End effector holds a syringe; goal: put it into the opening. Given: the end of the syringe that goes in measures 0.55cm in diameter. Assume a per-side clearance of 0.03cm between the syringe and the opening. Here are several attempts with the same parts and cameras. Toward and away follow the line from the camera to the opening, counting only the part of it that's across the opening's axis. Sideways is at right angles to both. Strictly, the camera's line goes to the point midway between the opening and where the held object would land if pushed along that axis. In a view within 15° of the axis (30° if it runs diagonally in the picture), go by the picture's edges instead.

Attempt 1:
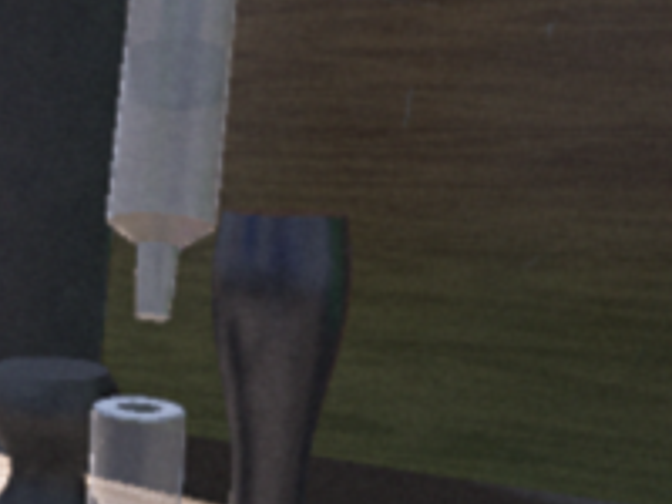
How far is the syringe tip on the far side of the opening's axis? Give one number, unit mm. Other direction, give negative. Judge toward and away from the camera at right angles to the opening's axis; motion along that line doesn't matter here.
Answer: +1.1
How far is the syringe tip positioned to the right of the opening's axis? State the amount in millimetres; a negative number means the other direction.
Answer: +1.1

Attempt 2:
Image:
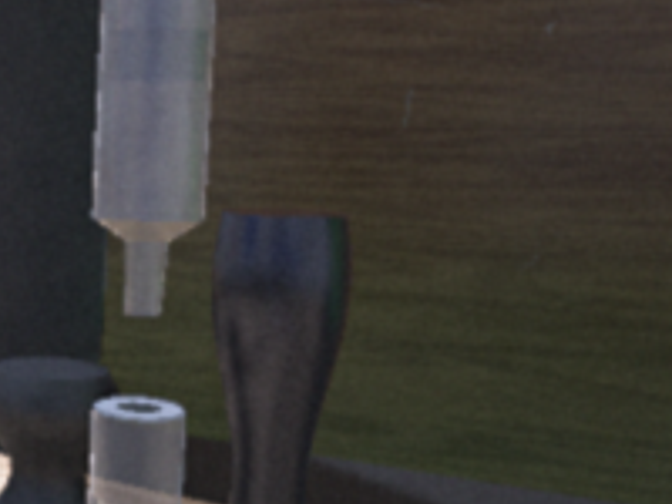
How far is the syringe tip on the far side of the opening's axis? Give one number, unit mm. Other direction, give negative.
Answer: 0.0
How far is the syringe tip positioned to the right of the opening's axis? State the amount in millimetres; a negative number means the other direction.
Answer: 0.0

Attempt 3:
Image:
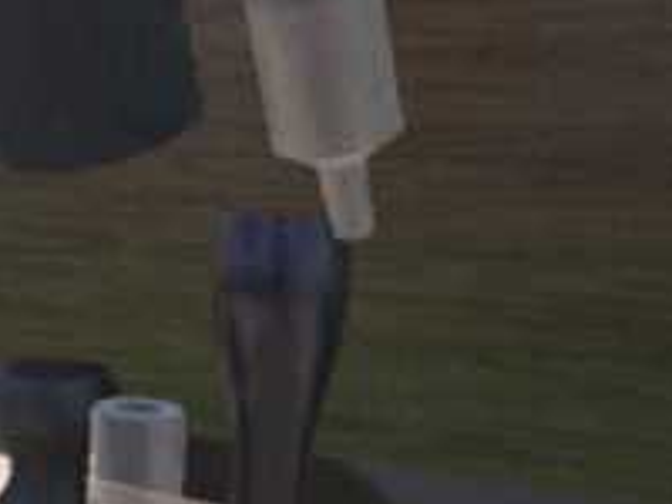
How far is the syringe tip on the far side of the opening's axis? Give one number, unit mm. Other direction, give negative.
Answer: -3.5
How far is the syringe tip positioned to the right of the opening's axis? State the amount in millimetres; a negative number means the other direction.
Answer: +24.6

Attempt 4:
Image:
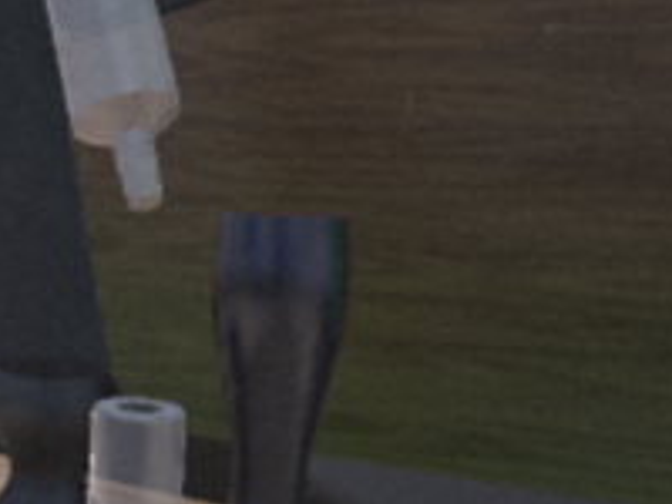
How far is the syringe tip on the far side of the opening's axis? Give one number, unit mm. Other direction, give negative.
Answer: -2.3
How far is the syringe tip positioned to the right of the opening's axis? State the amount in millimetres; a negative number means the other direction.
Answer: -0.3
